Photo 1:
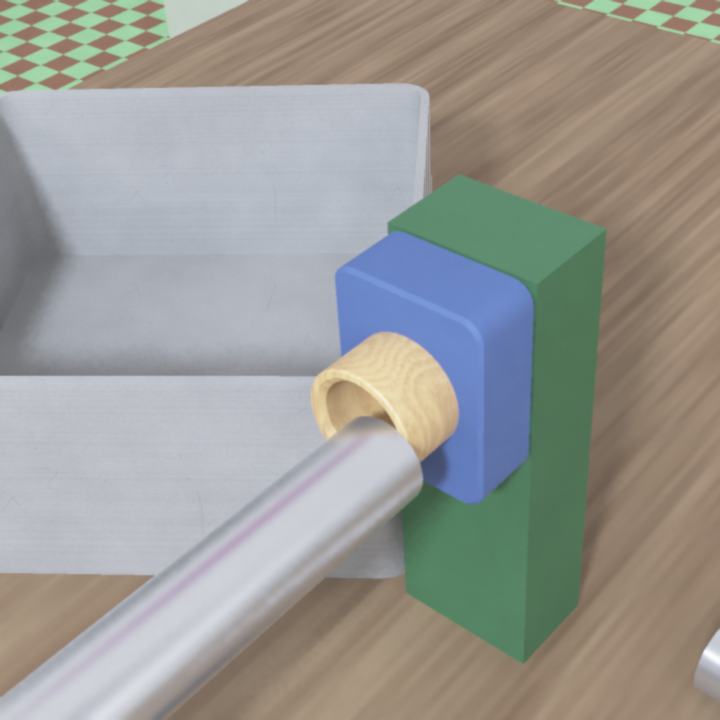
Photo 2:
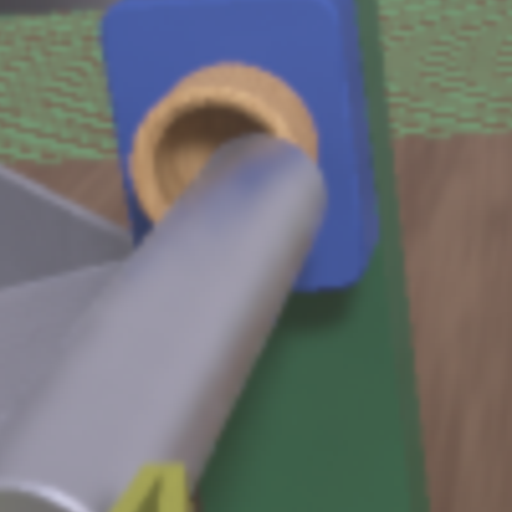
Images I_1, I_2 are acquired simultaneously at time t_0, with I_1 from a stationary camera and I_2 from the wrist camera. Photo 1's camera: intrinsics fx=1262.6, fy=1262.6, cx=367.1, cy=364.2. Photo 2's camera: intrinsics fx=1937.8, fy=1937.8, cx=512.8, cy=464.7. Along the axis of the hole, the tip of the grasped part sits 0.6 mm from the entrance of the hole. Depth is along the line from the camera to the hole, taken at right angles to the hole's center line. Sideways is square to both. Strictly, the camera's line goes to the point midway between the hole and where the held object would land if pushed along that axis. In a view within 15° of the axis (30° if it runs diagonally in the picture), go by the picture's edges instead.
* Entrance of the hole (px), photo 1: (358, 427)
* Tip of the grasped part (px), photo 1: (382, 458)
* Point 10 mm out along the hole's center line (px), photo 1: (321, 456)
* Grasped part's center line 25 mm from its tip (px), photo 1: (291, 535)
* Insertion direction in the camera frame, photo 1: [0.65, -0.50, 0.57]
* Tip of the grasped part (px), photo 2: (262, 198)
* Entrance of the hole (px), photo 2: (216, 172)
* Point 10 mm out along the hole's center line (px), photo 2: (201, 192)
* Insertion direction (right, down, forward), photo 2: [0.06, -0.41, 0.91]
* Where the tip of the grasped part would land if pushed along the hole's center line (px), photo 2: (263, 196)
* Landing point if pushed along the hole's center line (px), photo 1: (385, 457)
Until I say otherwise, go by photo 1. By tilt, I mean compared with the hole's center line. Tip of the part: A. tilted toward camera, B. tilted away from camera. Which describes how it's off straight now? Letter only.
B
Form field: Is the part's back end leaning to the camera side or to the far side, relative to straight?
The back end leans 3° to the camera side.
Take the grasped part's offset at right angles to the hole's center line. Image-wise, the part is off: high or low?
Low
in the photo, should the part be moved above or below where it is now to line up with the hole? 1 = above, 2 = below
1
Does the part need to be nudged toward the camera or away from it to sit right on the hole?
Away from it
